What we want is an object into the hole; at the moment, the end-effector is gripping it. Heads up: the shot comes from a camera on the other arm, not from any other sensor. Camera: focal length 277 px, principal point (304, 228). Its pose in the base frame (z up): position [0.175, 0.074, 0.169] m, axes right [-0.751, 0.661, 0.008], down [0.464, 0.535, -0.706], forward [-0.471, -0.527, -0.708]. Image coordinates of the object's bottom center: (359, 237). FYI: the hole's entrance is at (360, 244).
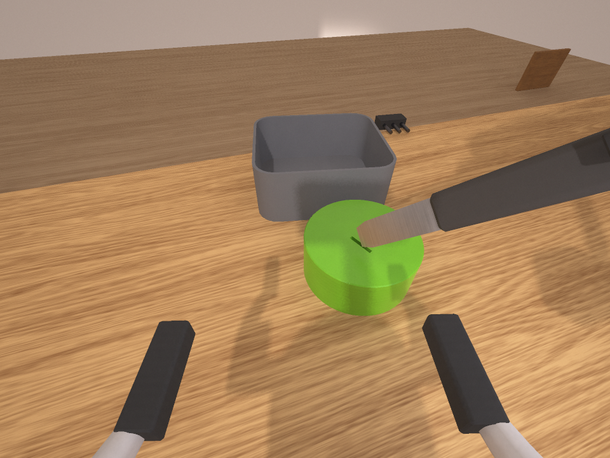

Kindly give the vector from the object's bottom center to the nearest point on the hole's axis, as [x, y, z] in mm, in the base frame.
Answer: [-3.9, -0.5, 0.0]
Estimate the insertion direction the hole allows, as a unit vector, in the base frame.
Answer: [0.00, 0.00, -1.00]
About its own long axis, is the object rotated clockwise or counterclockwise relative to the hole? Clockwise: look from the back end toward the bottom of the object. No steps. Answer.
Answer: Clockwise
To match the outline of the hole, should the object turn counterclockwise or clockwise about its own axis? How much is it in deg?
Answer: Counterclockwise, 12°
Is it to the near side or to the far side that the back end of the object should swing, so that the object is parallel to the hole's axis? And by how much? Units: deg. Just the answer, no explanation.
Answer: Far side, 13°
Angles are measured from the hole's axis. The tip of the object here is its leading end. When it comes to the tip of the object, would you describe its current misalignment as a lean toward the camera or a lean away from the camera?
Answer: Away
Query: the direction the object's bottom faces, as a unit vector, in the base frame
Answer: [0.21, -0.66, -0.72]
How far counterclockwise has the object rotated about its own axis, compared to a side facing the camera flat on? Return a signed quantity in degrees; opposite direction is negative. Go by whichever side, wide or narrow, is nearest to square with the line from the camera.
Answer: -2
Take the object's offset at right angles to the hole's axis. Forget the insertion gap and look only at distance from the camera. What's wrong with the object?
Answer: Too close to the camera.
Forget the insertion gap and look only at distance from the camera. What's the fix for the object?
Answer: Move it away from the camera.
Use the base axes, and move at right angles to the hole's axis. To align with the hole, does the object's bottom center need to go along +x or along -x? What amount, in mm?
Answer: -x, 3.9 mm
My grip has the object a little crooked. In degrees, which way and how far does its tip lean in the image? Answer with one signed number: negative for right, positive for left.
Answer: 42°
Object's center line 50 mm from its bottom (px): (437, 213)
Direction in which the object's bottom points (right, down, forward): [-0.60, 0.25, 0.76]
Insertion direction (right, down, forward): [-0.01, 0.71, 0.71]
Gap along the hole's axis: 9.8 mm
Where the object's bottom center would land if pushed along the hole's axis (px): (357, 247)
